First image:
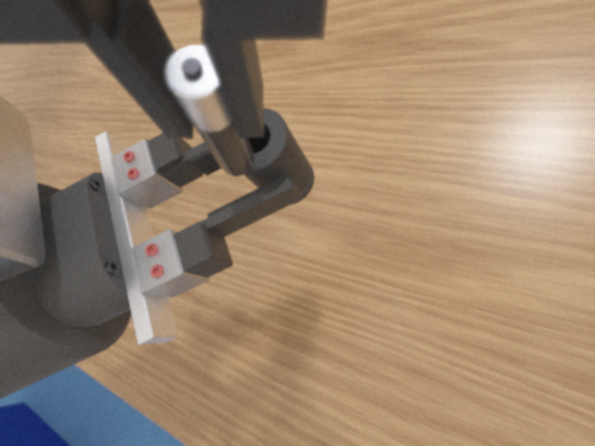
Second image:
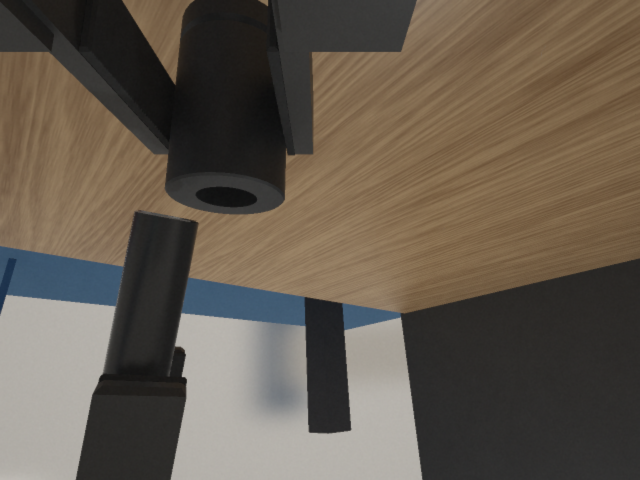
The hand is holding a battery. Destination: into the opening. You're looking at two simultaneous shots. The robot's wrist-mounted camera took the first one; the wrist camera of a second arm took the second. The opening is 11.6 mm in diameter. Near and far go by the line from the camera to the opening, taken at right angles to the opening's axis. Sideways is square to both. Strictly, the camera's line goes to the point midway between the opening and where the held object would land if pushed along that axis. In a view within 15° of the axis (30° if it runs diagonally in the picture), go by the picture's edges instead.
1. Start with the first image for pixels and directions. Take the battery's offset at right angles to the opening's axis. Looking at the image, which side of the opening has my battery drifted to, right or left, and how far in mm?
Left, 9 mm
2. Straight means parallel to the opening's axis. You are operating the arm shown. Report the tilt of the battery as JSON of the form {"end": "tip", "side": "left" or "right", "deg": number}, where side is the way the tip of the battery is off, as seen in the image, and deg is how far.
{"end": "tip", "side": "left", "deg": 9}
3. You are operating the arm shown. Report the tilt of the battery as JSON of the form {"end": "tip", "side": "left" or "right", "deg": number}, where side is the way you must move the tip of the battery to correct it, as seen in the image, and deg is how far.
{"end": "tip", "side": "right", "deg": 9}
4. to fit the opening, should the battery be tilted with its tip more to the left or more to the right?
right
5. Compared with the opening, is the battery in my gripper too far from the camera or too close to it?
It's too close to the camera.
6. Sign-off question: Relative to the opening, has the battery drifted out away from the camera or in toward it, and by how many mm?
In toward the camera, 6 mm
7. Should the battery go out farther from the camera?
Yes
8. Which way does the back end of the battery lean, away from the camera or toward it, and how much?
Toward the camera, 14 degrees.
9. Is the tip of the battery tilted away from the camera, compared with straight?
Yes
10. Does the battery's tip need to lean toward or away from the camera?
It needs to lean toward the camera.
